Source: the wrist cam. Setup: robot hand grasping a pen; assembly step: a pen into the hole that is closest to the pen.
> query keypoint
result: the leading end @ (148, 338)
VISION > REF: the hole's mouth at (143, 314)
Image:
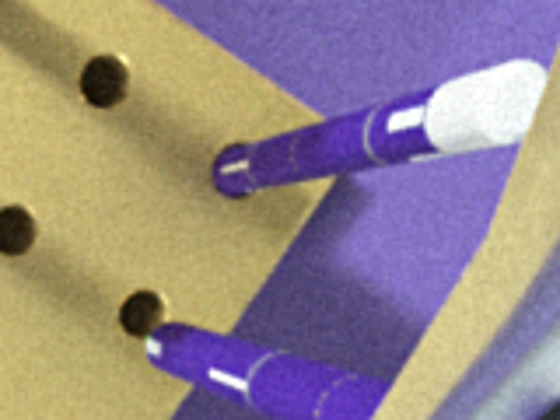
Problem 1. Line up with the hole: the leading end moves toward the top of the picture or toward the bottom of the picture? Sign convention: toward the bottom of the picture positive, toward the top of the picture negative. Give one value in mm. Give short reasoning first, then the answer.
Leading end at (148, 338), hole at (143, 314)
Gap along the axis ≈ 20.9 mm
Pushed straight in, it lands at (120, 331)
Its miss has a component of 16.9 px toward the bottom of the picture
Scale that way ≈ 5.72 px/mm
Offset = 16.9 / 5.72 = 3.0 mm
=> -3.0

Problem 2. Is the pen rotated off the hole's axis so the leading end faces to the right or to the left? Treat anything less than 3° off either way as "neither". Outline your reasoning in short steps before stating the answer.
Leading end at (148, 338)
50 mm back along its center line: (259, 378)
If it were straight, that would be at (247, 363)
The difference has a component of 14.1 px to the right
At about 8.21 px/mm, that's 14.1 / 8.21 = 1.7 mm
Its back end leans asin(1.7 / 50) = 2° that way, so its leading end points to the left
=> neither

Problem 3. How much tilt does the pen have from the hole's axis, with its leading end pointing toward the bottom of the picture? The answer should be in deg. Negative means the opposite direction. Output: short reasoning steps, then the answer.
Leading end at (148, 338)
50 mm back along its center line: (259, 378)
If it were straight, that would be at (247, 363)
The difference has a component of 15.2 px toward the bottom of the picture
At about 8.35 px/mm, that's 15.2 / 8.35 = 1.8 mm
Its back end leans asin(1.8 / 50) = 2° that way, so its leading end points toward the top of the picture
=> -2
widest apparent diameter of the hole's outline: 51 px
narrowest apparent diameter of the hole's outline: 46 px
